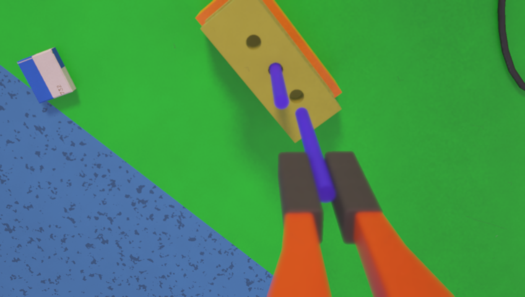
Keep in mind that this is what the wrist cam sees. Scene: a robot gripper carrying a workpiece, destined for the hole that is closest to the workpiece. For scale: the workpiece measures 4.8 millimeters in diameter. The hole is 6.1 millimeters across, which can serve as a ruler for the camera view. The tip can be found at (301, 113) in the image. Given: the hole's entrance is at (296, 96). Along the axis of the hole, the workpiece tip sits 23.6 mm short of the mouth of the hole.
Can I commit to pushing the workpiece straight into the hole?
Yes. It's lined up and straight, so guide it straight in.
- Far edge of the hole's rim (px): (298, 103)
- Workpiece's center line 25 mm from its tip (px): (308, 137)
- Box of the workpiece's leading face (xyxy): [295, 107, 308, 119]
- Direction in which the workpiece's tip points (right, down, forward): [-0.02, -0.38, 0.92]
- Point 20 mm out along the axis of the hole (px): (301, 111)
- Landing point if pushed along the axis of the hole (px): (296, 95)
